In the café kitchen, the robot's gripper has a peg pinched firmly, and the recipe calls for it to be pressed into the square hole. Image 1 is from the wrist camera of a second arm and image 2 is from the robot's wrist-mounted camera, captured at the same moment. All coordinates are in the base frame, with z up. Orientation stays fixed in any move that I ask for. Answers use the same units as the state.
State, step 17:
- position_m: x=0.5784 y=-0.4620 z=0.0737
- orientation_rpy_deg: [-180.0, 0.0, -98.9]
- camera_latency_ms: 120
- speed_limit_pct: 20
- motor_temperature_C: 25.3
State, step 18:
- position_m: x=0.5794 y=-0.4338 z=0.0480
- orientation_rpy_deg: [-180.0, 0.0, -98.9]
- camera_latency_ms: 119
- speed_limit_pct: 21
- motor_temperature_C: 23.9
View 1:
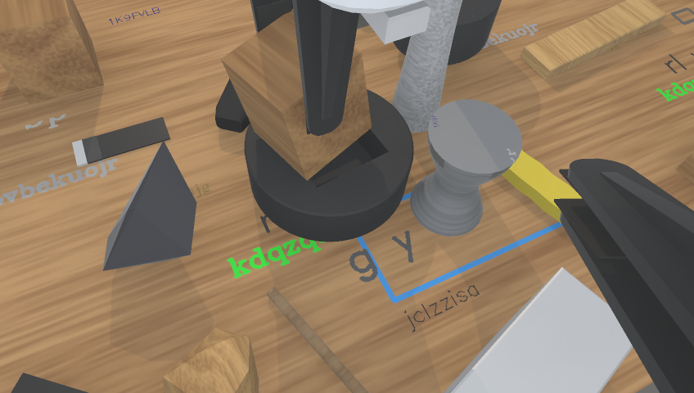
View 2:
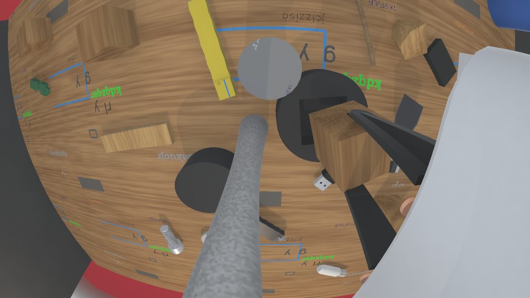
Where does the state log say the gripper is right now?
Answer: x=0.5794 y=-0.4338 z=0.0480
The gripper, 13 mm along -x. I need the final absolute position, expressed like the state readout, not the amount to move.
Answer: x=0.5664 y=-0.4338 z=0.0480
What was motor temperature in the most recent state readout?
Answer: 23.9 C
